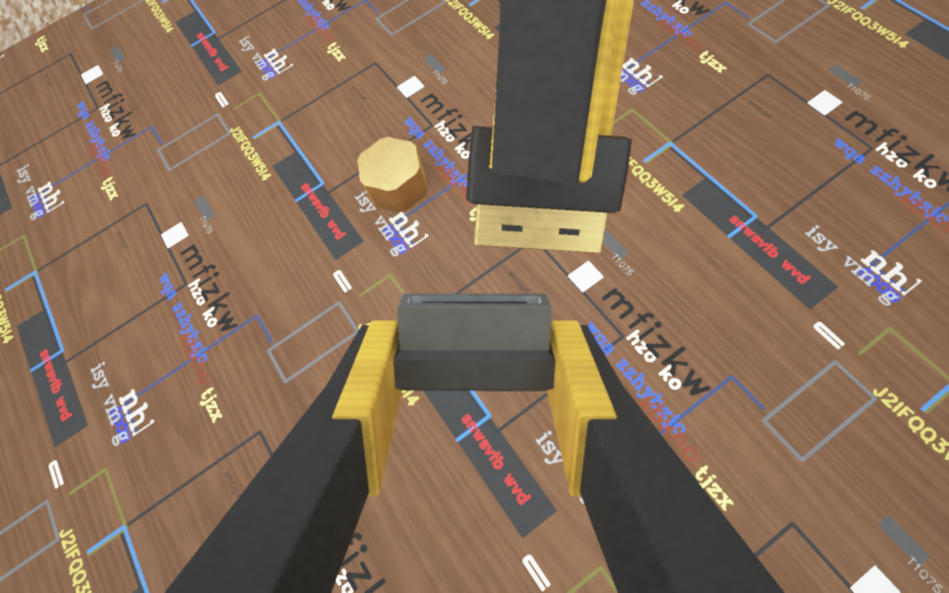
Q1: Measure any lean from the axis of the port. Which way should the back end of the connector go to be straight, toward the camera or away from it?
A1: Away from the camera, by 2°.

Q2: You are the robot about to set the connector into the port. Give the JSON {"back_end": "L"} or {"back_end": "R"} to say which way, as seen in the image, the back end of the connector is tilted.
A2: {"back_end": "R"}

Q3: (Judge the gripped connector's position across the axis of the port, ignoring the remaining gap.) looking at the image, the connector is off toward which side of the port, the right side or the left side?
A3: the right side

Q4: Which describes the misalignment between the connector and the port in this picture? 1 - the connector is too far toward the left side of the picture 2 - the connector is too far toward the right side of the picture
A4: 2

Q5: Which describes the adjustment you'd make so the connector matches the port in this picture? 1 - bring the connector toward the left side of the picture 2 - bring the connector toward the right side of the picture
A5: 1

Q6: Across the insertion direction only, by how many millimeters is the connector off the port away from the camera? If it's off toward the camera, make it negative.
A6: +10.0 mm
